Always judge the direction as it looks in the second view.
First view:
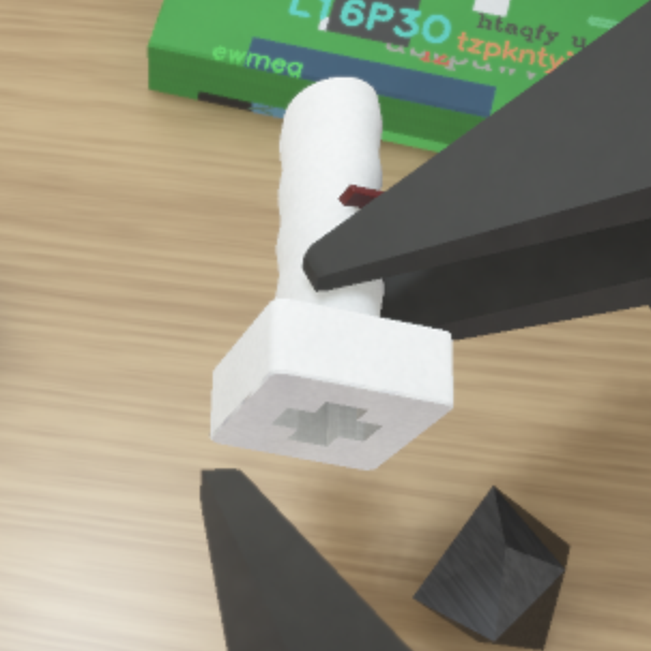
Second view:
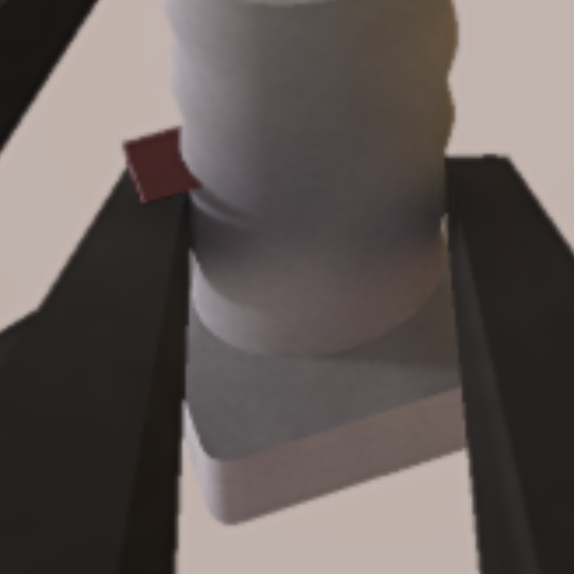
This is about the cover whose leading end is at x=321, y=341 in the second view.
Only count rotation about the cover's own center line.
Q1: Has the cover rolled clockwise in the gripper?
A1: No

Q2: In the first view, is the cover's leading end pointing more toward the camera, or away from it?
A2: Toward
